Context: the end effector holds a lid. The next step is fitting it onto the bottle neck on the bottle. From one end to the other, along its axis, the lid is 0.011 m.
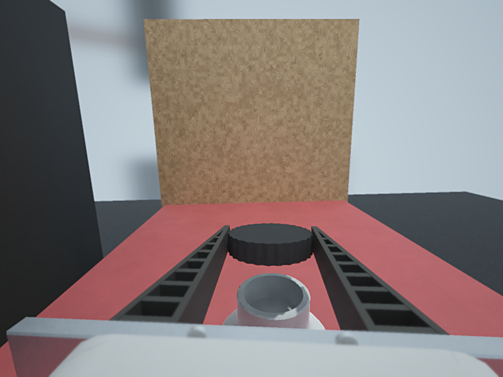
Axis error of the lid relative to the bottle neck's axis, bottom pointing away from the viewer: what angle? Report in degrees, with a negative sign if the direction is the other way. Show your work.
Bottom at (270, 250)
10 mm back along its center line: (269, 233)
If it were straight, that would be at (269, 234)
The difference has a component of 0.9 px away from the viewer
At about 0.67 px/mm, that's 0.9 / 0.67 = 1.3 mm
Its top leans asin(1.3 / 10) = 7° that way, so its bottom points toward the viewer
So: -7
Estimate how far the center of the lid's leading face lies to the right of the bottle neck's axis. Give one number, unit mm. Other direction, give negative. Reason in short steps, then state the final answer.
Bottom at (270, 250), bottle neck at (272, 292)
Gap along the axis ≈ 25.2 mm
Pushed straight on, it lands at (270, 288)
Its miss has a component of 2.8 px to the left
Scale that way ≈ 1.67 px/mm
Offset = 2.8 / 1.67 = 1.7 mm
So: -1.7
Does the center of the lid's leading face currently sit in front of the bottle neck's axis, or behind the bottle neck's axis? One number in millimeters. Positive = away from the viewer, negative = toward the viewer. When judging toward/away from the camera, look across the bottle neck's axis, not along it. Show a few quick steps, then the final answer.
Bottom at (270, 250), bottle neck at (272, 292)
Gap along the axis ≈ 25.2 mm
Pushed straight on, it lands at (270, 288)
Its miss has a component of 3.1 px away from the viewer
Scale that way ≈ 1.03 px/mm
Offset = 3.1 / 1.03 = 3.0 mm
So: 3.0
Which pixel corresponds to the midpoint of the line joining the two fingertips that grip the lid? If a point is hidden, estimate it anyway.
(270, 235)
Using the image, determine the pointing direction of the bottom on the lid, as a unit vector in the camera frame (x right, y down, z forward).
[0.01, 1.00, 0.06]
